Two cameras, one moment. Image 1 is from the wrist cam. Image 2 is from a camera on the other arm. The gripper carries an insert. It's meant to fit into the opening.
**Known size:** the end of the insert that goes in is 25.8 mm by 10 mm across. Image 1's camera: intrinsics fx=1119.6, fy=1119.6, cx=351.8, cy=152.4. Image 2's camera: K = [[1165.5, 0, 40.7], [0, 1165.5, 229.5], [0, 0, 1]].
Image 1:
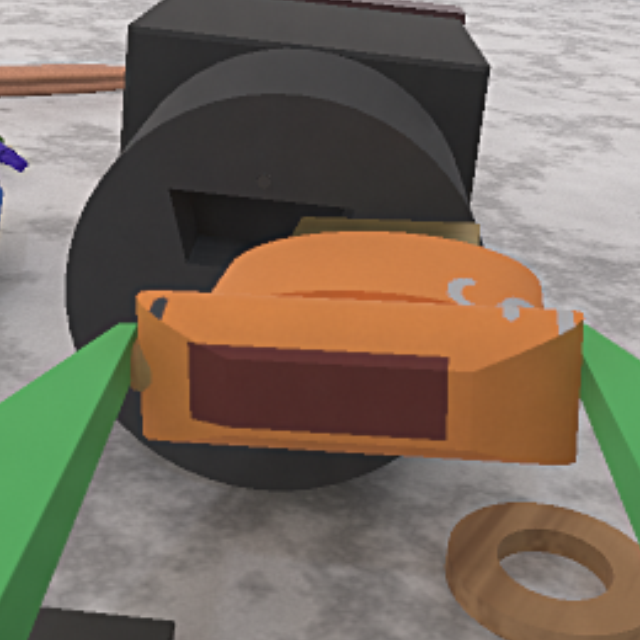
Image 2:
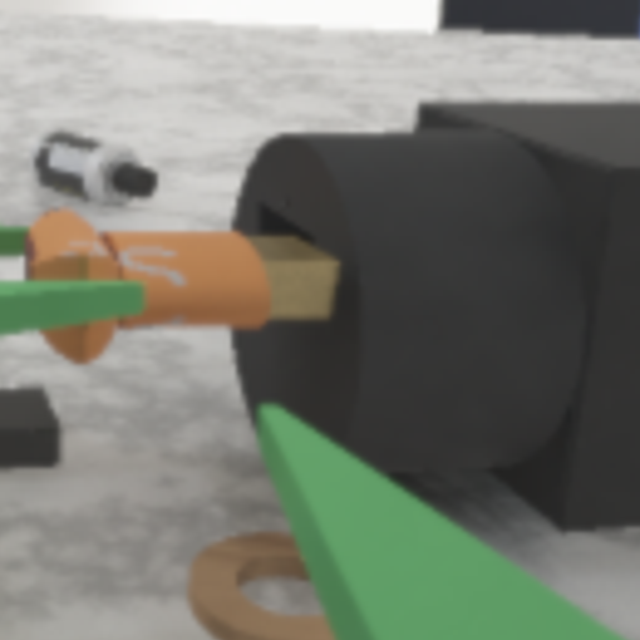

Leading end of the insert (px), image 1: (390, 251)
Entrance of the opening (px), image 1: (259, 235)
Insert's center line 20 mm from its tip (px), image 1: (376, 301)
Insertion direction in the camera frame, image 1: [0.00, -0.25, 0.97]
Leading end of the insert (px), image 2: (315, 276)
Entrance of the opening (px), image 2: (281, 246)
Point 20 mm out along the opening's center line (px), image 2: (178, 250)
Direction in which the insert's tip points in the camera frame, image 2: [1.00, 0.00, 0.06]
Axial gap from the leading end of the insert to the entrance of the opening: 1.7 mm
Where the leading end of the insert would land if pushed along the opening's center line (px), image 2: (324, 276)
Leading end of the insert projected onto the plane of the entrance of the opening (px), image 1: (390, 247)

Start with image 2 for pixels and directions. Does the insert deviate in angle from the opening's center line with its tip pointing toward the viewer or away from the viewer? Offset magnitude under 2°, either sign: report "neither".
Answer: Toward

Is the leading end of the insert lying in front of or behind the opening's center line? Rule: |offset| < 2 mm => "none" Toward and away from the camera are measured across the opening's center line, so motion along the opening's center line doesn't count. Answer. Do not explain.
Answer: In front

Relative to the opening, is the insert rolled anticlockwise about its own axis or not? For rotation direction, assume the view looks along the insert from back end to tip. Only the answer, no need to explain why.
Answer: Yes

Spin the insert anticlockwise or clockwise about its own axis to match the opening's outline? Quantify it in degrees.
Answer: 7° clockwise

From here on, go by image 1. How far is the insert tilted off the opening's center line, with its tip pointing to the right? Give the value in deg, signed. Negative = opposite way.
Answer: 7

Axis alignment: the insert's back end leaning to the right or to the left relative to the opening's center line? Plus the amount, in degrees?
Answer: 7° left
